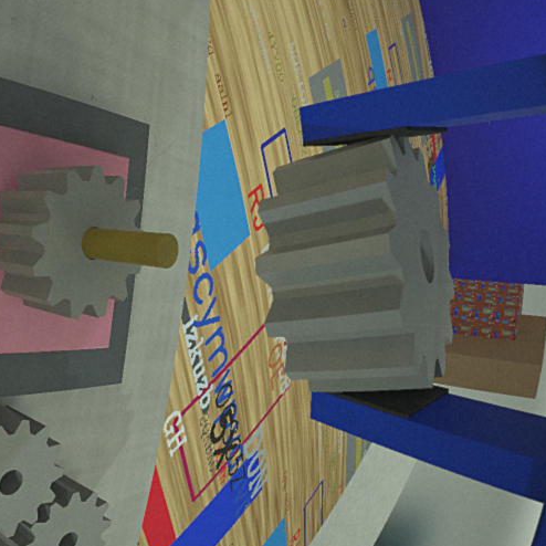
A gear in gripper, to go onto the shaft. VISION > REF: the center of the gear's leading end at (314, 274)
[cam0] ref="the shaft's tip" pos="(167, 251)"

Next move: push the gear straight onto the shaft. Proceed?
Not yet. Swing the gear's rear end 13° toward the bottom of the picture and 3° to the far side, pivoting on its leading end. Shift the gear 0.17 cm toward the top of the picture and 0.60 cm to the far side. Then push it straight on.
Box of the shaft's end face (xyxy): [156, 233, 178, 268]
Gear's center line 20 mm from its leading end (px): (422, 256)
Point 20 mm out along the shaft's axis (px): (242, 258)
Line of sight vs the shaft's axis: 51°
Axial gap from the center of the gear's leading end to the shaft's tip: 3.91 cm
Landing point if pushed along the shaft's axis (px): (149, 256)
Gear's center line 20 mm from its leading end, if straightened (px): (423, 285)
